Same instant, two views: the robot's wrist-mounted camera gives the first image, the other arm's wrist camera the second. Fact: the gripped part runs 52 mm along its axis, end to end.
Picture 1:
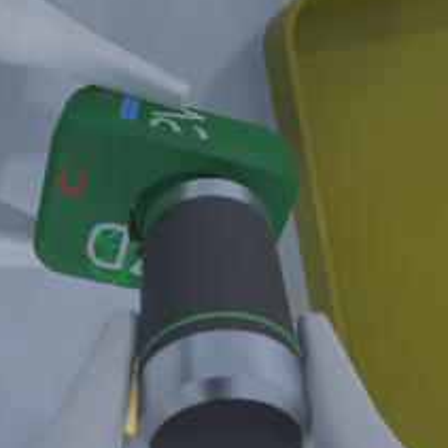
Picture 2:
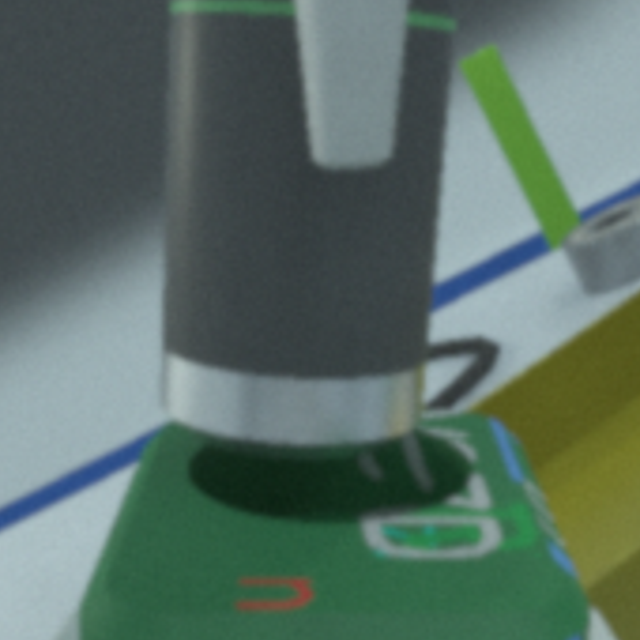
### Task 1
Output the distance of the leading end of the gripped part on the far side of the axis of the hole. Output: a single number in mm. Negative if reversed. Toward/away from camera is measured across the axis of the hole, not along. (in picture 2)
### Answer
1.8
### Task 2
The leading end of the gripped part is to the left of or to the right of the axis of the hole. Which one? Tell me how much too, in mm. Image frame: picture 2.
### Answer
left, 3.9 mm
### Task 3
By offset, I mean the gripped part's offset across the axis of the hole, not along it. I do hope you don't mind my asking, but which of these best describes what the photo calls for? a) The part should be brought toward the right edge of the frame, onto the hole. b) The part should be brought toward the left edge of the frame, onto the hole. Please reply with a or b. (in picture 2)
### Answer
a
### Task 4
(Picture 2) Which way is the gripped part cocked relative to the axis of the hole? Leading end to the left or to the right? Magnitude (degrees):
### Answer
left, 4°
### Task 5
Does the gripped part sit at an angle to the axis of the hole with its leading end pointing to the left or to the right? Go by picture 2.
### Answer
left
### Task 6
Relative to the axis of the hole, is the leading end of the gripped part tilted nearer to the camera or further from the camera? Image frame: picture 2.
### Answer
nearer
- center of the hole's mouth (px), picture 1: [194, 230]
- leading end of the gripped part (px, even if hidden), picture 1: [207, 225]
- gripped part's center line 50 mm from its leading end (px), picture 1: [225, 434]
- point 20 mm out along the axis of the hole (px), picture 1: [192, 288]
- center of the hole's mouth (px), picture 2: [330, 464]
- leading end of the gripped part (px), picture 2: [290, 425]
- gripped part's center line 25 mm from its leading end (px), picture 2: [305, 169]
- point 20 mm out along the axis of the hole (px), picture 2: [330, 264]
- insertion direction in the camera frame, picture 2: [0.00, 0.95, 0.31]
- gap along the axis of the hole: 3.5 mm
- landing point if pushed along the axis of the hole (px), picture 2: [291, 458]
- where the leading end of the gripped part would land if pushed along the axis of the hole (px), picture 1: [207, 216]
